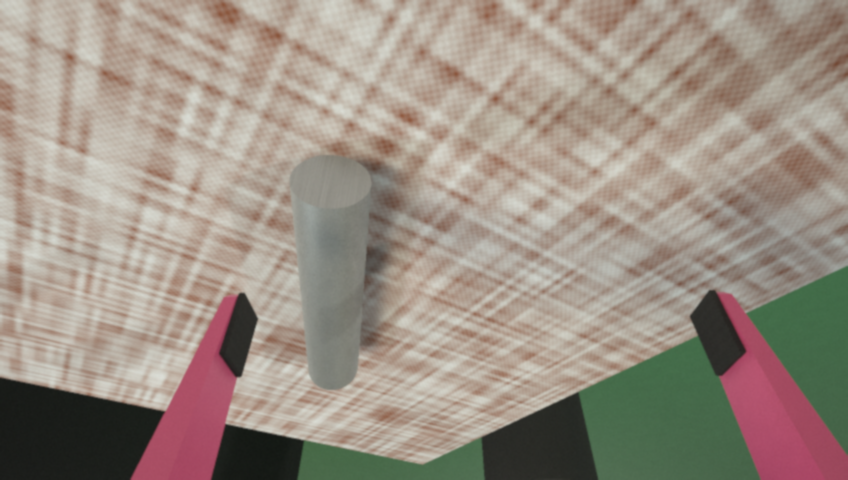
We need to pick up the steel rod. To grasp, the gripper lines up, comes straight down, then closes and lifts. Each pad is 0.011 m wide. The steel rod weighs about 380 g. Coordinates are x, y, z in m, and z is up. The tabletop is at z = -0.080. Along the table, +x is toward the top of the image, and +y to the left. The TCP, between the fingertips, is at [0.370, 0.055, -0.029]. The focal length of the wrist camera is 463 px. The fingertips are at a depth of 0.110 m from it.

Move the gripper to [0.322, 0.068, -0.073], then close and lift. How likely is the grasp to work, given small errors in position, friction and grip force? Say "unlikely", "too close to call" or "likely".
likely

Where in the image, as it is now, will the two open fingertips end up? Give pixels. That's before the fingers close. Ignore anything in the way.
[282, 280] and [562, 278]

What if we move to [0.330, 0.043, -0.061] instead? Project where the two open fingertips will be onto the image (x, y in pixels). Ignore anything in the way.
[341, 294] and [646, 293]

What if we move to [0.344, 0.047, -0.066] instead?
[326, 257] and [645, 255]

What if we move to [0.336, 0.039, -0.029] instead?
[339, 370] and [702, 369]

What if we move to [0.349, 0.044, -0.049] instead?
[324, 289] and [678, 287]

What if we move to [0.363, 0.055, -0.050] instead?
[277, 258] and [657, 255]

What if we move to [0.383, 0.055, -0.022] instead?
[226, 299] and [739, 296]
